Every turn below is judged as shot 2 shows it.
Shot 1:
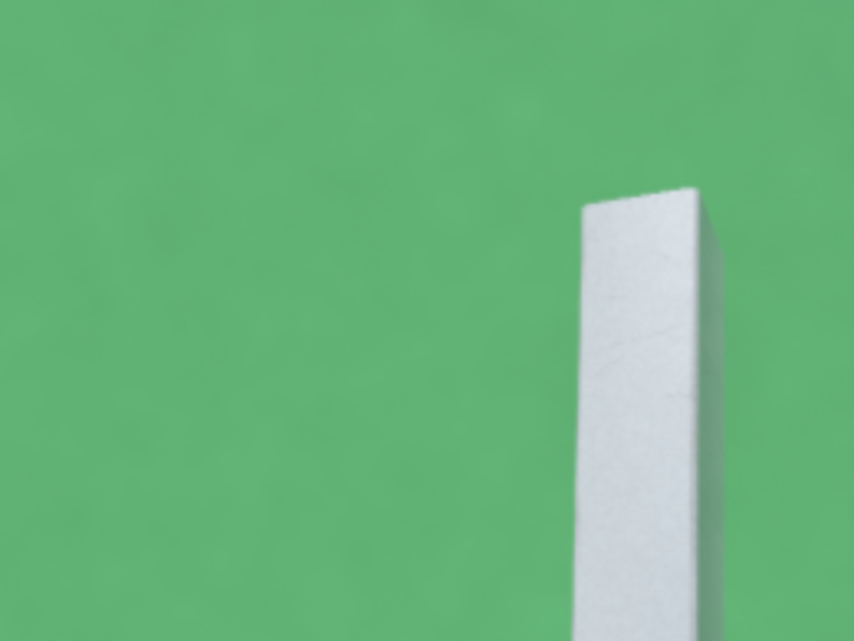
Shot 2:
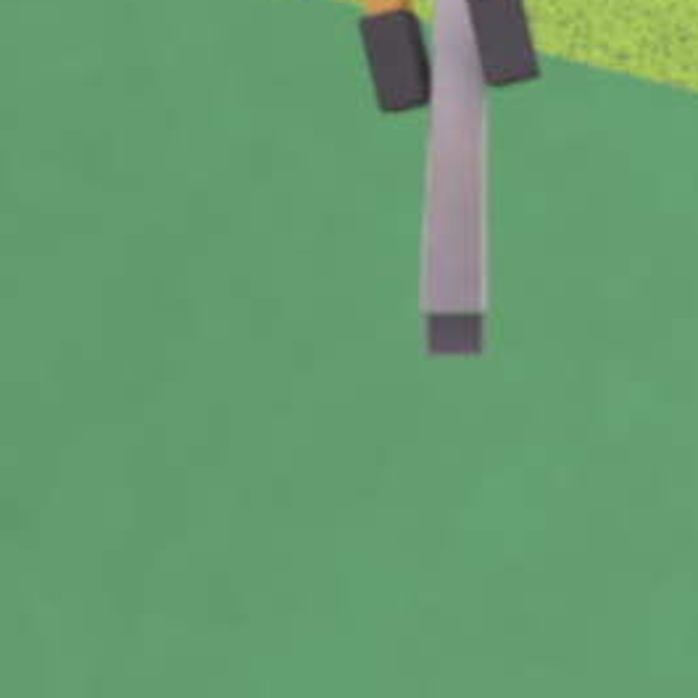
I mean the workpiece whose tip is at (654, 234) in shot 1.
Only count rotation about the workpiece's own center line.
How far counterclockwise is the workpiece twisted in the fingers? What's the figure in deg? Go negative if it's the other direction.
-15
